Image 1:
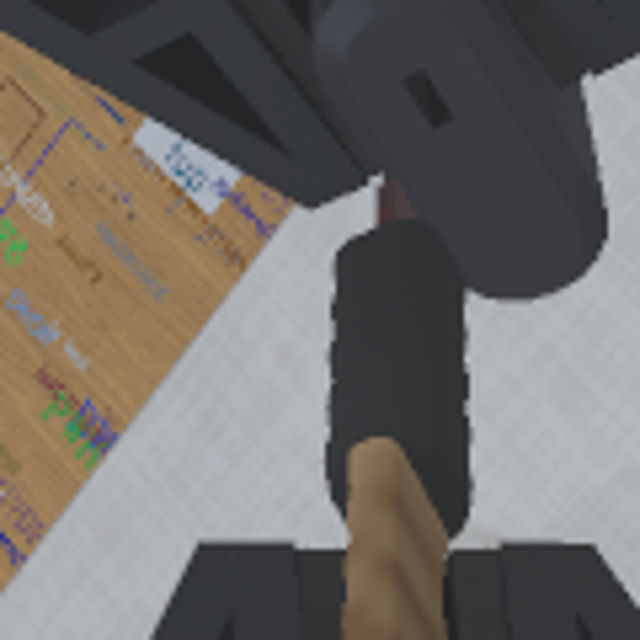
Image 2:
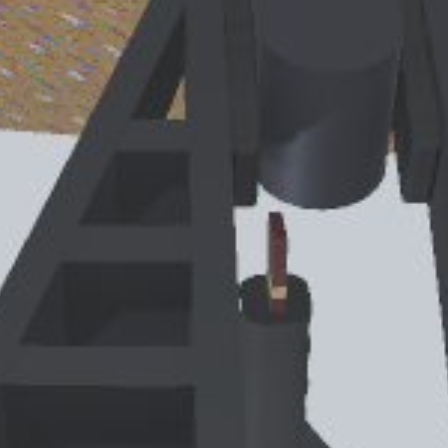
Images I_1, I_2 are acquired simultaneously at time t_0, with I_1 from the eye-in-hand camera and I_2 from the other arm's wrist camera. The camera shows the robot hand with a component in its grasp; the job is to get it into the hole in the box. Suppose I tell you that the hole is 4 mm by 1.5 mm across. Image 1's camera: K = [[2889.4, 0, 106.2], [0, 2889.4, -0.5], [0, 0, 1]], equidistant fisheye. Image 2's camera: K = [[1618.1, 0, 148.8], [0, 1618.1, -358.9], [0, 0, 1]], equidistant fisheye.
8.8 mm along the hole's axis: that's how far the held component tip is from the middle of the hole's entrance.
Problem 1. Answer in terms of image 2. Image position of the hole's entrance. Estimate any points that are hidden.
x=314, y=153

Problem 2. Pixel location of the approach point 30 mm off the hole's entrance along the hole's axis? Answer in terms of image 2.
x=292, y=377

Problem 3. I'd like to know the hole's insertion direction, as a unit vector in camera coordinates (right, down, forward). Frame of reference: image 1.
[0.04, -0.51, 0.86]

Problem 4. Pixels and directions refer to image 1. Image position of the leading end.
x=400, y=207

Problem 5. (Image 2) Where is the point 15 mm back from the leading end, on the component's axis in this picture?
x=273, y=351

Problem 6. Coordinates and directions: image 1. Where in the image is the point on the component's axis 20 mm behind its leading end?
x=399, y=392

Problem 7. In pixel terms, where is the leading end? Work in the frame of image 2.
x=278, y=225

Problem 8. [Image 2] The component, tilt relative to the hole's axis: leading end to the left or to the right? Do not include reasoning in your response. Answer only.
Left

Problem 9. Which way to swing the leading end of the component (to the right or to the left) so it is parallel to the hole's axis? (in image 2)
Right

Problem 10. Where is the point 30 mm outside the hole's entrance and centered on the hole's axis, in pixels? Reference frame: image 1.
x=462, y=426

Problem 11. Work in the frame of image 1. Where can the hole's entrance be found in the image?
x=427, y=99

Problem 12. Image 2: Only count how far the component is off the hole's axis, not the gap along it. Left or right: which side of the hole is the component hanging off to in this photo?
left

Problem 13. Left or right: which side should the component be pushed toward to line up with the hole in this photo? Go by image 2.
right

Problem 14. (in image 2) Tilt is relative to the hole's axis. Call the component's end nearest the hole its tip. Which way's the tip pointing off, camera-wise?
Away from the camera.

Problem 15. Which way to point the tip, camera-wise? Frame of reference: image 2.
Toward the camera.

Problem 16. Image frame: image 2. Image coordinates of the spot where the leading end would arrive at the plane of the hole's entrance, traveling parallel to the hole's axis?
x=283, y=152

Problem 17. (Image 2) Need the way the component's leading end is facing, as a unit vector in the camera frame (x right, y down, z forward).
[-0.02, -0.95, -0.32]

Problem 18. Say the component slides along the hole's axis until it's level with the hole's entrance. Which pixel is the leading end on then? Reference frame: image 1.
x=392, y=120

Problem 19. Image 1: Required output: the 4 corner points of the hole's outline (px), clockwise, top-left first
x=400, y=79, x=422, y=68, x=454, y=119, x=432, y=129
